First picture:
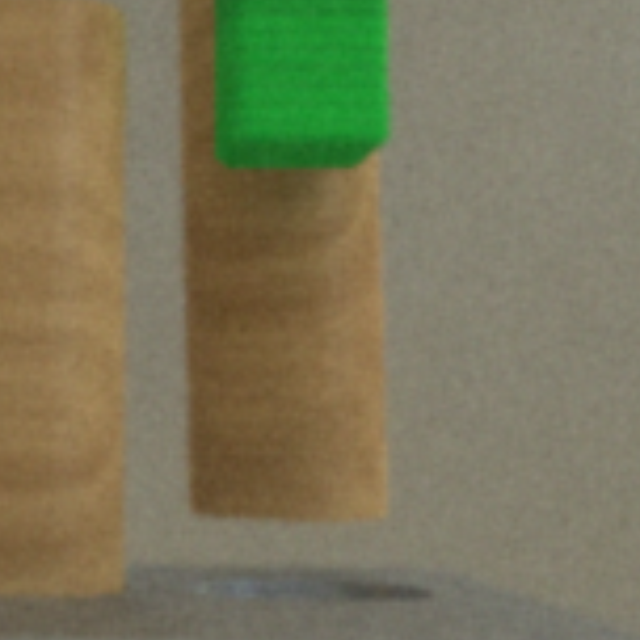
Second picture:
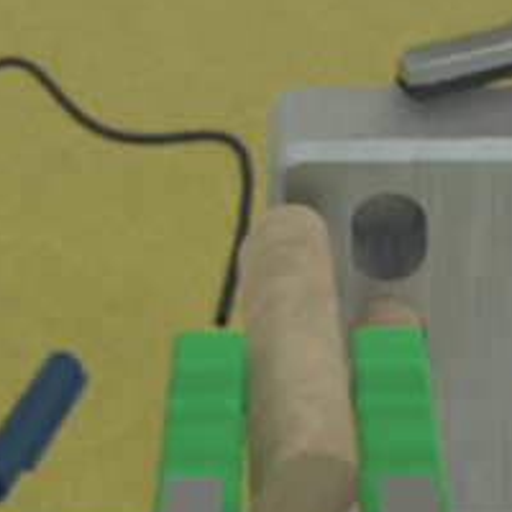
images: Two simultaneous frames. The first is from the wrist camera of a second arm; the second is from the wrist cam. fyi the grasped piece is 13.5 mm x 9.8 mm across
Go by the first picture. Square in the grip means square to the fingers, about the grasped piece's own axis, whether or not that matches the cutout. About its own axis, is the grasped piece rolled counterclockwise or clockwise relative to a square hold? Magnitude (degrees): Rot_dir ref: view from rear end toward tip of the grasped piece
31° clockwise
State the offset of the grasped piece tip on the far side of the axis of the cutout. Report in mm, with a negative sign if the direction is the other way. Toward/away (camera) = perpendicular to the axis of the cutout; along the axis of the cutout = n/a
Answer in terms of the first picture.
14.4
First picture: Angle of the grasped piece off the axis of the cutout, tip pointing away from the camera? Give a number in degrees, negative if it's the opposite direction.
3
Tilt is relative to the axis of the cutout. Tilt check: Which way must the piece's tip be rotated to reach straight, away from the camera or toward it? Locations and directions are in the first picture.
The tip must be rotated 3° toward the camera.
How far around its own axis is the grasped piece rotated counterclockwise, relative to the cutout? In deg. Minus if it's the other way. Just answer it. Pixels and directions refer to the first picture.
-31
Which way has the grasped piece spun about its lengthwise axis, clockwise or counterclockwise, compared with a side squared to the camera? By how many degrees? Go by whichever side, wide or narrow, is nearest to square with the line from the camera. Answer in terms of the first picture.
21° clockwise
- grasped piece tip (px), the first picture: [286, 511]
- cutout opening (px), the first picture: [306, 589]
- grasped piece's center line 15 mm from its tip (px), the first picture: [280, 292]
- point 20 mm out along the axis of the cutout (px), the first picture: [302, 245]
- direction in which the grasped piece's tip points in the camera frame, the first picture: [0.01, 1.00, -0.05]
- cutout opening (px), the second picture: [388, 237]
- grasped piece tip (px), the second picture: [282, 245]
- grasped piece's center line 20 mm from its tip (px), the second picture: [291, 343]
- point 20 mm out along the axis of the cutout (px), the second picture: [399, 329]
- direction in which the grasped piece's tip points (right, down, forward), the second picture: [-0.06, -0.39, 0.92]
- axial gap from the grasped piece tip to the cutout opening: 3.7 mm
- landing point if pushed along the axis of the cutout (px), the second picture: [282, 230]
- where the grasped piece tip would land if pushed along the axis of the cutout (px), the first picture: [286, 566]
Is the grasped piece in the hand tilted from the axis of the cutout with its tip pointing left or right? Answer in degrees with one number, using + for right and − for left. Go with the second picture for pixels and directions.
-3
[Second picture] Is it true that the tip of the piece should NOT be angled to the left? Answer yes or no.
yes
